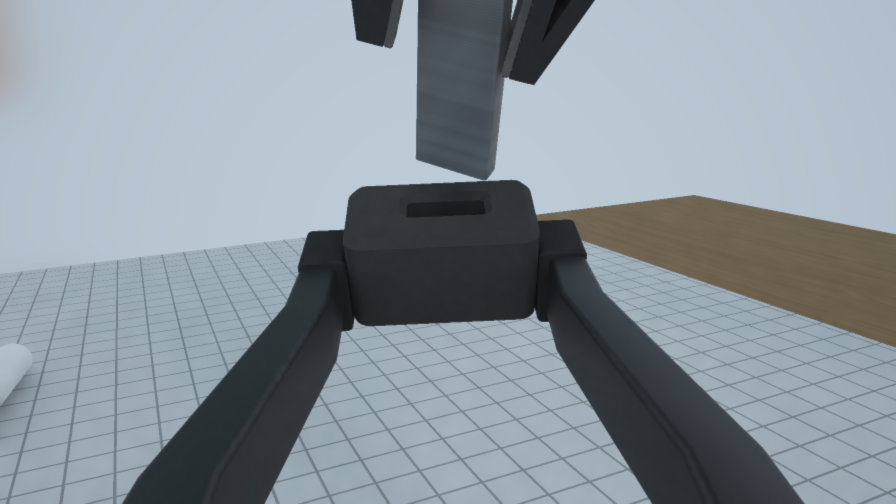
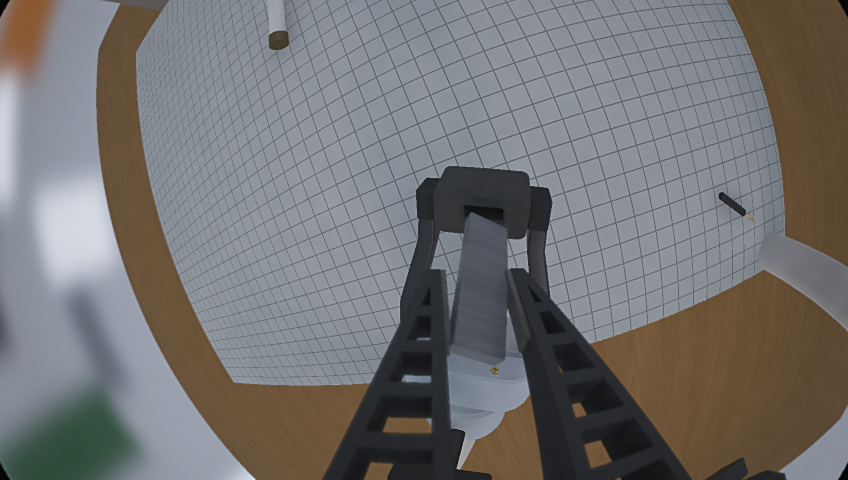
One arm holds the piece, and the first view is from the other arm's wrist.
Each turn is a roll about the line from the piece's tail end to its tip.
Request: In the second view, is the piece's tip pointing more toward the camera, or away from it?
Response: Away
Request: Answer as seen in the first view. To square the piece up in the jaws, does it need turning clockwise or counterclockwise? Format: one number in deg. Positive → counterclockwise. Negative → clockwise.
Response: 21
